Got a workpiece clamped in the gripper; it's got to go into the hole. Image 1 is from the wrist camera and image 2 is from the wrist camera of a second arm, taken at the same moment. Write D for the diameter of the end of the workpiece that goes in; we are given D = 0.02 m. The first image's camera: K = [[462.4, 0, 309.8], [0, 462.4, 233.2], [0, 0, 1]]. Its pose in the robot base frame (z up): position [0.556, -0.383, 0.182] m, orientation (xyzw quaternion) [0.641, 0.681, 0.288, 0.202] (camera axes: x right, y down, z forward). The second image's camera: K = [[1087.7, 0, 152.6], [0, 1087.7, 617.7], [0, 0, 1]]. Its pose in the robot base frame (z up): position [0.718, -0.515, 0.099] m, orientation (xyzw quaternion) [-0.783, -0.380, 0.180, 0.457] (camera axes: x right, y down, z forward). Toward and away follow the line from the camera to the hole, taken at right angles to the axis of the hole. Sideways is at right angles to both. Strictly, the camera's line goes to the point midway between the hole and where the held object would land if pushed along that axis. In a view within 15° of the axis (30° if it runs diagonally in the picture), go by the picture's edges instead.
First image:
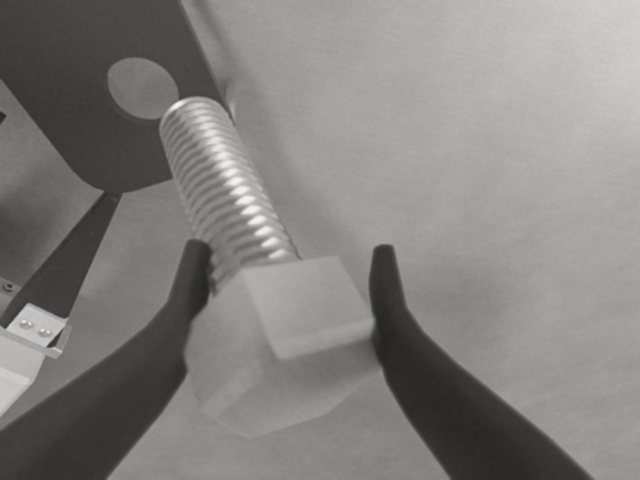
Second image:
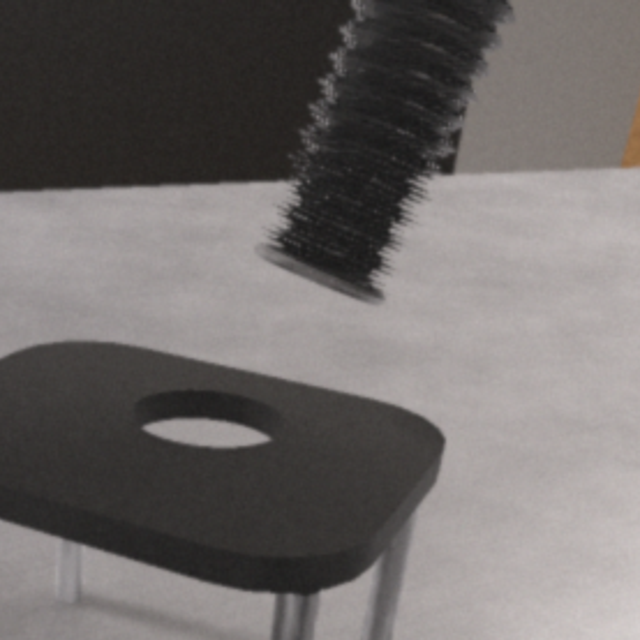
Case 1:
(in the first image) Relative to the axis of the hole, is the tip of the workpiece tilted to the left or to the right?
Left
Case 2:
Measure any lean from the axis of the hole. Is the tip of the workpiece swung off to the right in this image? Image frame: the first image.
No.
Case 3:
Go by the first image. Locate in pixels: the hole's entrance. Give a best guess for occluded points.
[142, 93]
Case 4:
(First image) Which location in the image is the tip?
[194, 127]
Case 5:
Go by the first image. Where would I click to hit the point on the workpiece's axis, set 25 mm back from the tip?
[218, 183]
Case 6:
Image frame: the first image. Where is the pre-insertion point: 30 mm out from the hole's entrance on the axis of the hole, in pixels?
[120, 144]
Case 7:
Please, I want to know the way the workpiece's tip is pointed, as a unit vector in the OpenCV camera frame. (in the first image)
[-0.38, -0.70, 0.61]
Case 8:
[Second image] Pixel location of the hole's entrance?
[208, 416]
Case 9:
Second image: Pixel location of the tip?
[317, 279]
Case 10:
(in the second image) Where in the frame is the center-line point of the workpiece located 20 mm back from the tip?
[381, 129]
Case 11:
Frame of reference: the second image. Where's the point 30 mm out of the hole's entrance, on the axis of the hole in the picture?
[230, 183]
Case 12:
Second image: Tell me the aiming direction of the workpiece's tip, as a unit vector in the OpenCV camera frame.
[-0.36, 0.86, 0.37]
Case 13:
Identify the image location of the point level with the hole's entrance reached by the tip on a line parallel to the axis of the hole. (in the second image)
[300, 398]
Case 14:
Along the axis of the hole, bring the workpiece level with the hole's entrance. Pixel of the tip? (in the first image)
[199, 100]
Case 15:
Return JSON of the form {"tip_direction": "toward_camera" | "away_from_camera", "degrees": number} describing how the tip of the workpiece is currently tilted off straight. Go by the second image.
{"tip_direction": "toward_camera", "degrees": 10}
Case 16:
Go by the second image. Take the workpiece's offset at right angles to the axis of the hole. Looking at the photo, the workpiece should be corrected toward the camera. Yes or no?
Yes
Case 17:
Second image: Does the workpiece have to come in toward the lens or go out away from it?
in
